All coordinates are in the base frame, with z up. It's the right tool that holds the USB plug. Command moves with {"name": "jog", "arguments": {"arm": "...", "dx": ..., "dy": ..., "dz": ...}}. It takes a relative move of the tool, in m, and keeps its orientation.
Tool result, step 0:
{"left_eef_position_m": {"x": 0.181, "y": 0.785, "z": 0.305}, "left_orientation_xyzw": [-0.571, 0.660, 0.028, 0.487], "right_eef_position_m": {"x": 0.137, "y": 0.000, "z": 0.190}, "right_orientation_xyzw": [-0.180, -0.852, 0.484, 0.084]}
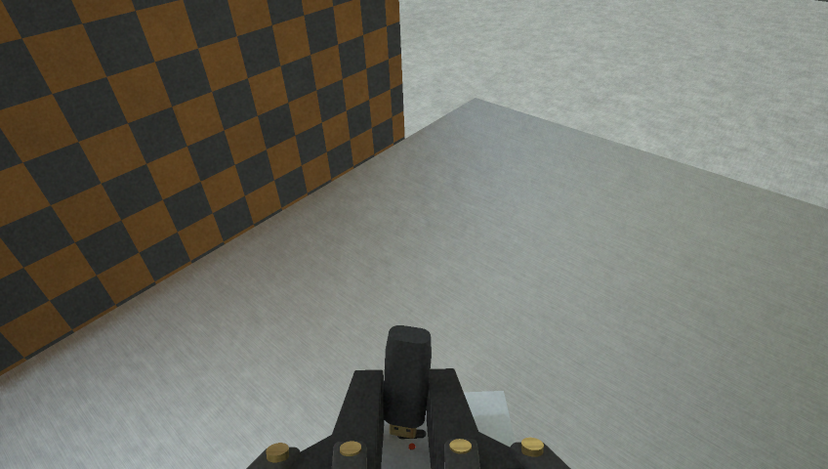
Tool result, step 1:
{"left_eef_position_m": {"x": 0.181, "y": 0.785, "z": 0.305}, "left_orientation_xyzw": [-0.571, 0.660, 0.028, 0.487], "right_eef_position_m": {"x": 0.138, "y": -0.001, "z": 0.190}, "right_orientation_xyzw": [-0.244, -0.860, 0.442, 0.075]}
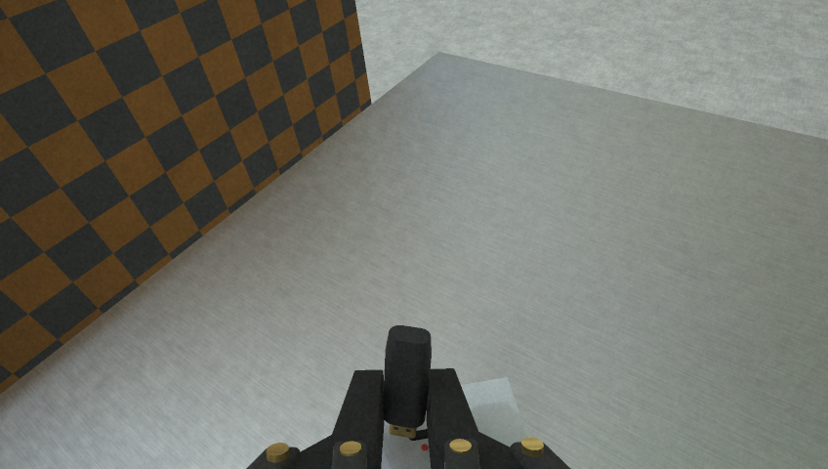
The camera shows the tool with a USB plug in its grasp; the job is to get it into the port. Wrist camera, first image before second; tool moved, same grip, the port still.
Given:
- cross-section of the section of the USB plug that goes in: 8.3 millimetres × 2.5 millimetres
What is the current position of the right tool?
{"x": 0.138, "y": -0.001, "z": 0.190}
